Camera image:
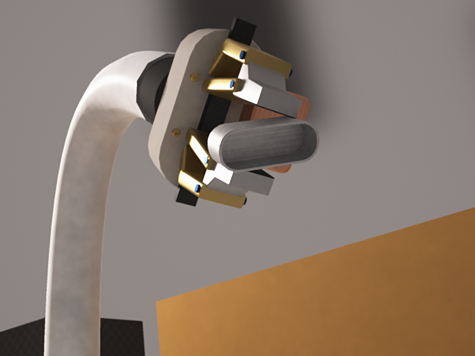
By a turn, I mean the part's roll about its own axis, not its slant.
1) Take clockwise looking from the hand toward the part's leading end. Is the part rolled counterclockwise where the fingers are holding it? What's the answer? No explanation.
No
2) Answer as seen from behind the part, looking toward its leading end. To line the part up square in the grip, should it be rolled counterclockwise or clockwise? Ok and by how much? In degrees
Counterclockwise, 24°
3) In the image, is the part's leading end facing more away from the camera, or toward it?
Toward
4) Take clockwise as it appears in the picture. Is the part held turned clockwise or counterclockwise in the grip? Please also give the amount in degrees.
Counterclockwise, 24°
